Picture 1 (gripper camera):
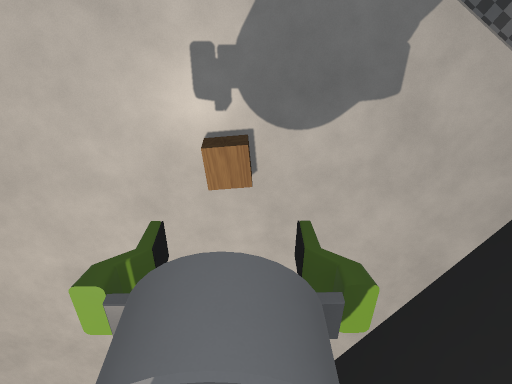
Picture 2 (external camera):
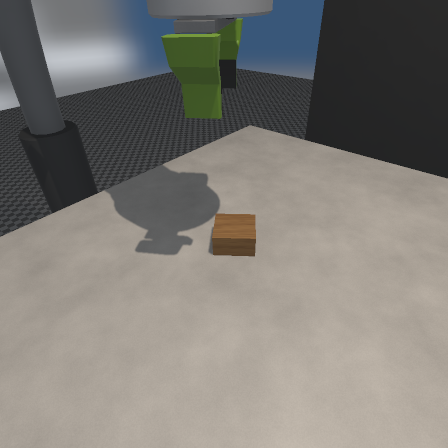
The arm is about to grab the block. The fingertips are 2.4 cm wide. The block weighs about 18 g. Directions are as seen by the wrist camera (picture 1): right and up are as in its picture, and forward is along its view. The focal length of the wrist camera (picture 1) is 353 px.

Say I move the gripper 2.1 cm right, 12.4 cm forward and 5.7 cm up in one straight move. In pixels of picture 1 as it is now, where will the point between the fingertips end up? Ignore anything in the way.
(265, 154)

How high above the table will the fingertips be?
-0.4 cm

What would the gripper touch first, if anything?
The block

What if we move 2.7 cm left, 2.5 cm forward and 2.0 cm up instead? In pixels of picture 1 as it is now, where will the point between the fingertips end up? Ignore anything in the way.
(189, 199)

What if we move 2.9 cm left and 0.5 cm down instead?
(175, 247)
